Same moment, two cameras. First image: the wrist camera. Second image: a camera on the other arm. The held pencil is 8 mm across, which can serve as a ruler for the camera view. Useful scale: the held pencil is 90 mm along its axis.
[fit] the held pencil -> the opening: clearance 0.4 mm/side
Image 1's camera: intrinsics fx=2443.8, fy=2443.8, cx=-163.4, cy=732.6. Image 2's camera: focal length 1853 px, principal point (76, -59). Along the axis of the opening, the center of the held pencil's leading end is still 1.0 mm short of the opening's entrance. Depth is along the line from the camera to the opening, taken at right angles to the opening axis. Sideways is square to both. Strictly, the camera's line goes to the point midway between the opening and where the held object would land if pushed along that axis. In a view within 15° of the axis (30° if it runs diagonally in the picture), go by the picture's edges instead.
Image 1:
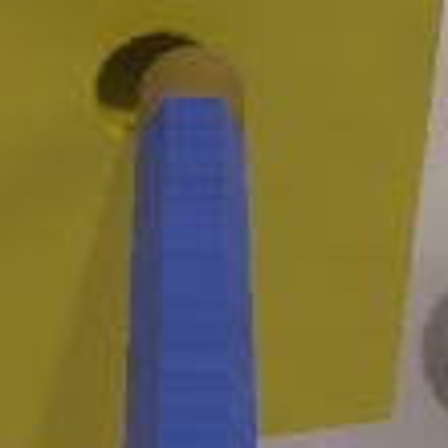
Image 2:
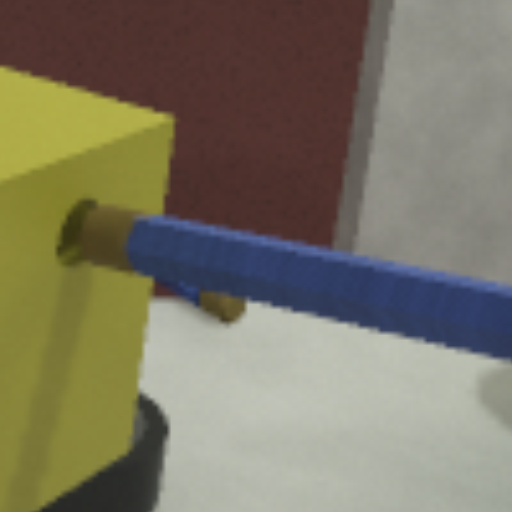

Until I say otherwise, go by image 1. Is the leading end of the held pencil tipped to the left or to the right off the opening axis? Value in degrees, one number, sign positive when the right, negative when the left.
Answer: +9
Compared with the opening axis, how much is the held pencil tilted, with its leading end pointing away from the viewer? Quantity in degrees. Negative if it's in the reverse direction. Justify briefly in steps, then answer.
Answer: Leading end at (190, 91)
30 mm back along its center line: (190, 276)
If it were straight, that would be at (292, 336)
The difference has a component of 82.8 px toward the viewer
At about 11.11 px/mm, that's 82.8 / 11.11 = 7.5 mm
Its rear end leans asin(7.5 / 30) = 14° that way, so its leading end points away from the viewer
=> +14
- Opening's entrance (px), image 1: (153, 87)
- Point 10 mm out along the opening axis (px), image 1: (182, 163)
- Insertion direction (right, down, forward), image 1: [-0.14, -0.73, 0.67]
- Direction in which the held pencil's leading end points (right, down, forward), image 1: [0.11, -0.62, 0.78]
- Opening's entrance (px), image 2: (78, 235)
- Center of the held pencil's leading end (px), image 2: (96, 233)
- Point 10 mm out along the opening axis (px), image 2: (145, 257)
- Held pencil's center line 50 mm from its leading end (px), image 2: (418, 303)
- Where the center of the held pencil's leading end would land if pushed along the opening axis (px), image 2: (89, 231)
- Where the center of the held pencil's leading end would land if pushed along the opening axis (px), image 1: (187, 83)
